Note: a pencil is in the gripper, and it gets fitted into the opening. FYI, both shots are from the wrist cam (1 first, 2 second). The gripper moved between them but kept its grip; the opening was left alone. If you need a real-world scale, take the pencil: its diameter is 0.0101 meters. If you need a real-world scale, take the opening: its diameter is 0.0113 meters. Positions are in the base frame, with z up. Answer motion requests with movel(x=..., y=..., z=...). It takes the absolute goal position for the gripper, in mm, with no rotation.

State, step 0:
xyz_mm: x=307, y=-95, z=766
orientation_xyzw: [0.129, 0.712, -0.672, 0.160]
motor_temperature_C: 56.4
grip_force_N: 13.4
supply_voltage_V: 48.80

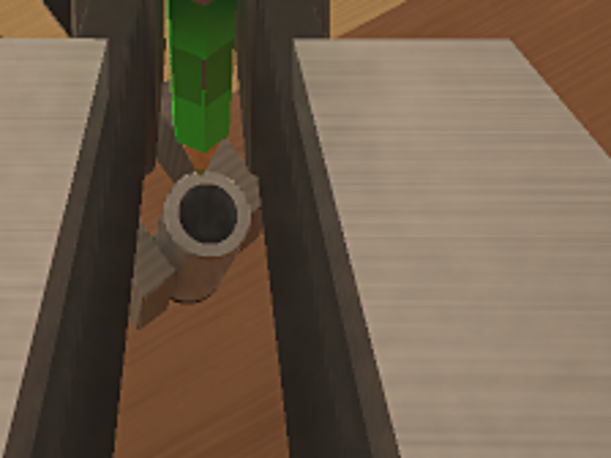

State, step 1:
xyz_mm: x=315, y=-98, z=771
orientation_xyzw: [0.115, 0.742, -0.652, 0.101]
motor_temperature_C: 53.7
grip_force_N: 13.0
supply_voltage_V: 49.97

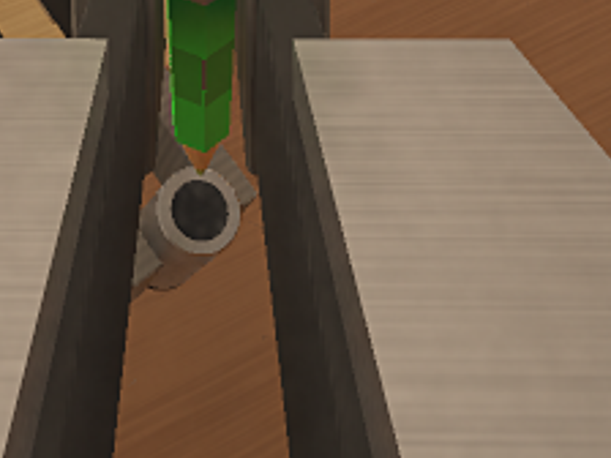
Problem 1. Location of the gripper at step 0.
x=307, y=-95, z=766
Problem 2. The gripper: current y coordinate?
-98 mm
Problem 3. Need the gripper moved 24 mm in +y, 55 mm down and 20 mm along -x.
movel(x=295, y=-74, z=716)
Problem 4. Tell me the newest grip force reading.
13.0 N
